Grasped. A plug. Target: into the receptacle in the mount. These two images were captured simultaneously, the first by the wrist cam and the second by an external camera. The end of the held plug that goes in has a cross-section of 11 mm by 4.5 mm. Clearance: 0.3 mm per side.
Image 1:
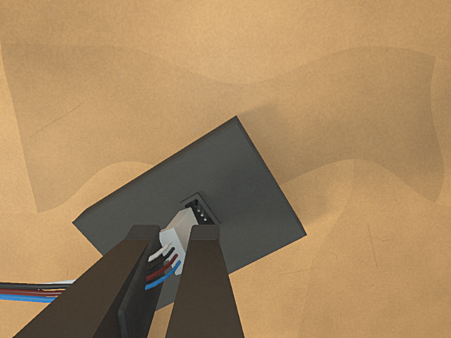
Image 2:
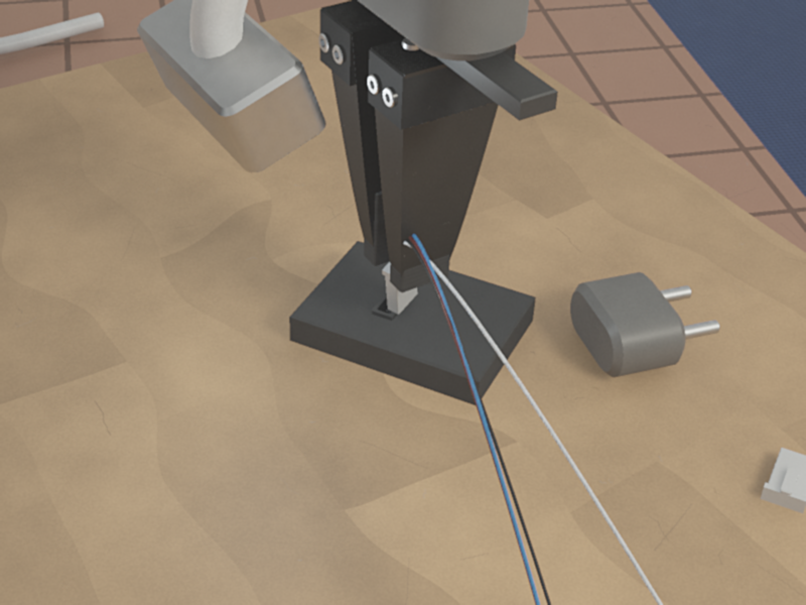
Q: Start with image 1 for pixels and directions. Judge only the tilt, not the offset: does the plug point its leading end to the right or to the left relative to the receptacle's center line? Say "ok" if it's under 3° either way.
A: right
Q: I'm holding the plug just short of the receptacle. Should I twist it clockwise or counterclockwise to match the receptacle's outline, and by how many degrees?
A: Counterclockwise, 9 degrees.
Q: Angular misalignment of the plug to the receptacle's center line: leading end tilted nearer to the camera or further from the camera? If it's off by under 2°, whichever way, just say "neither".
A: further
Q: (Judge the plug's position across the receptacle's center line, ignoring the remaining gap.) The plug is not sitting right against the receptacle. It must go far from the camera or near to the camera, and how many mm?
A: Near to the camera, by 3.1 mm.
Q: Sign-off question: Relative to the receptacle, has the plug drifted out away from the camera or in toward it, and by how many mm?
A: Out away from the camera, 3.1 mm
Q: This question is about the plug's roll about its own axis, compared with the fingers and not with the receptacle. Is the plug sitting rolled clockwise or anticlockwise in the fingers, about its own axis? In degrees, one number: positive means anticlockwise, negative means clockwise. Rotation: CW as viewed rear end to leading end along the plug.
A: 22
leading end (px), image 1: (191, 223)
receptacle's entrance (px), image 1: (199, 215)
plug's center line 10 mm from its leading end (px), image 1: (183, 236)
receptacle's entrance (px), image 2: (391, 301)
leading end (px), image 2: (402, 301)
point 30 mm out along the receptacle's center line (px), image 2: (394, 226)
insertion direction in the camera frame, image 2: [-0.03, 0.78, 0.62]
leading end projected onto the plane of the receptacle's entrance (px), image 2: (402, 304)
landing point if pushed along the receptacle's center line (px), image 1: (191, 222)
